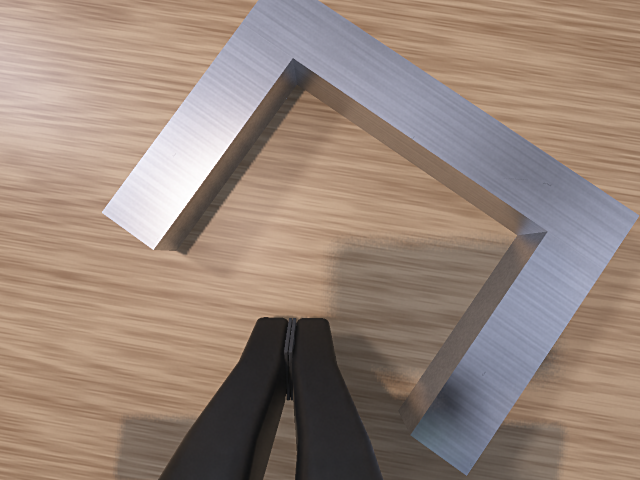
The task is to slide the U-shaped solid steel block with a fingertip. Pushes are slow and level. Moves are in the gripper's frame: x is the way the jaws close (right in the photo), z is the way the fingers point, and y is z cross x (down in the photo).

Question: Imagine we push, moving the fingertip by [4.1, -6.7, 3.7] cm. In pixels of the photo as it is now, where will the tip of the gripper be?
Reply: [426, 100]

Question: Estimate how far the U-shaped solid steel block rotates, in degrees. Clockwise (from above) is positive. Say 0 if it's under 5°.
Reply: 0
